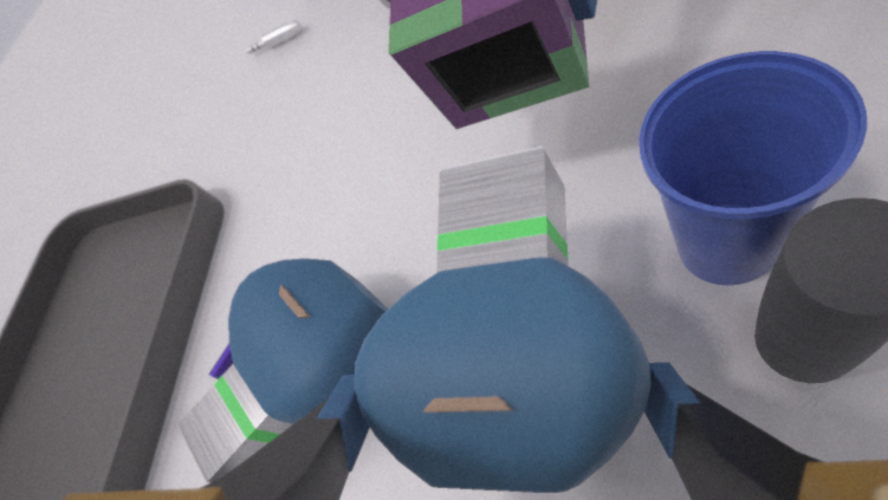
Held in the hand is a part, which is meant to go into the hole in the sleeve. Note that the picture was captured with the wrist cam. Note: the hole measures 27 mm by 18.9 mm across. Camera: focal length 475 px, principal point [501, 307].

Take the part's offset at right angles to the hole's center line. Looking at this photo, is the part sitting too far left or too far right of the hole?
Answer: It's sitting too far right.
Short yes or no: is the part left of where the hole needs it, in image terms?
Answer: No
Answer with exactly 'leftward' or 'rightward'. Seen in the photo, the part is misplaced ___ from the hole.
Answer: rightward
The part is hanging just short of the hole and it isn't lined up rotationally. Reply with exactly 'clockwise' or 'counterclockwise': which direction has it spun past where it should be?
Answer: clockwise
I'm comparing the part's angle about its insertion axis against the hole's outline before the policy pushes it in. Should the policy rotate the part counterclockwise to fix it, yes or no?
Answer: Yes.
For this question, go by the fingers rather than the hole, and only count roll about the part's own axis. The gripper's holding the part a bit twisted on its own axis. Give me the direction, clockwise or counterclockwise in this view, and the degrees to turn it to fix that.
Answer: Clockwise, 22°
